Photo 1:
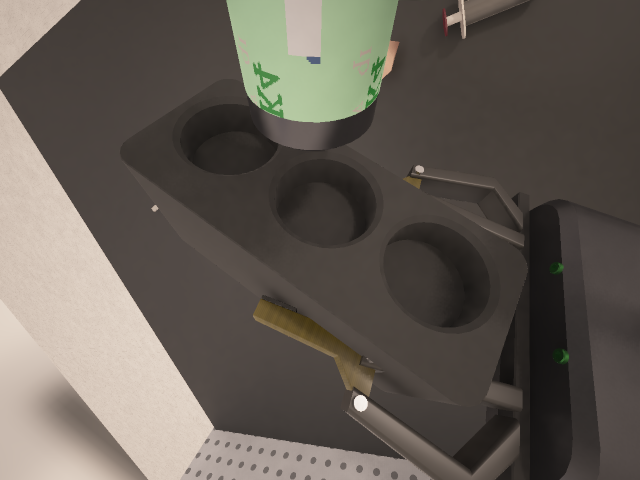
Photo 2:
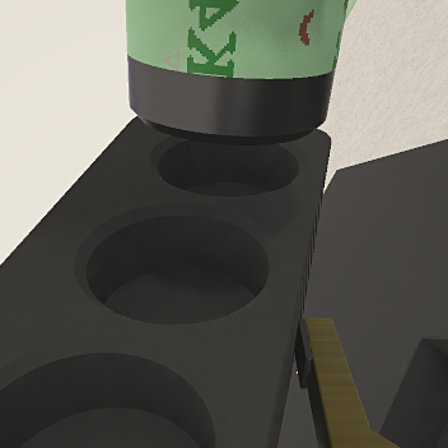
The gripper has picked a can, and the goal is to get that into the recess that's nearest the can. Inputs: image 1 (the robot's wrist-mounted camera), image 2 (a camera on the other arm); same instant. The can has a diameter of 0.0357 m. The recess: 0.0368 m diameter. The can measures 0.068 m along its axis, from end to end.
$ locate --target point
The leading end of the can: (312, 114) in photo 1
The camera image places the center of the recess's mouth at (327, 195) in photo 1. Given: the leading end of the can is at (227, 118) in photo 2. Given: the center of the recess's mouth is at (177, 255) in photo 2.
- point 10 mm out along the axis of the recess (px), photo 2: (175, 210)
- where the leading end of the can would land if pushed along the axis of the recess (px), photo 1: (307, 165)
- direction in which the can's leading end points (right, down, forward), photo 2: [-0.05, 0.79, 0.61]
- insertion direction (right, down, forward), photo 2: [0.01, 0.71, 0.70]
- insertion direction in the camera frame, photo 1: [-0.12, 0.43, 0.89]
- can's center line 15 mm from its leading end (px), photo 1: (312, 60)

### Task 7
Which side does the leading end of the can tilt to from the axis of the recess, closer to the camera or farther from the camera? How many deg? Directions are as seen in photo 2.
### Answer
7 degrees closer

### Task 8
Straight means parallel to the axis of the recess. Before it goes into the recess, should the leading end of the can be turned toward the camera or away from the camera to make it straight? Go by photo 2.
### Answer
away
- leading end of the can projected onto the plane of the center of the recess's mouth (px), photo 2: (224, 223)

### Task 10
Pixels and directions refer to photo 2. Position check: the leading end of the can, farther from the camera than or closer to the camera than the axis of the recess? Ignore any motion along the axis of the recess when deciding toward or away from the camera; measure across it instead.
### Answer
farther

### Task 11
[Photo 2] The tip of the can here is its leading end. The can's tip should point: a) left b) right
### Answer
b

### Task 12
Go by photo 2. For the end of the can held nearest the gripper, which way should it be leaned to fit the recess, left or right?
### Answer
left
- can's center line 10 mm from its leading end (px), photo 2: (231, 57)
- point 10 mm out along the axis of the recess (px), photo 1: (331, 177)
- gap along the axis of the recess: 22.2 mm

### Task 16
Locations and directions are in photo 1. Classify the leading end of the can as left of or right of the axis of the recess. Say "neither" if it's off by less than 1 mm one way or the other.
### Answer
left
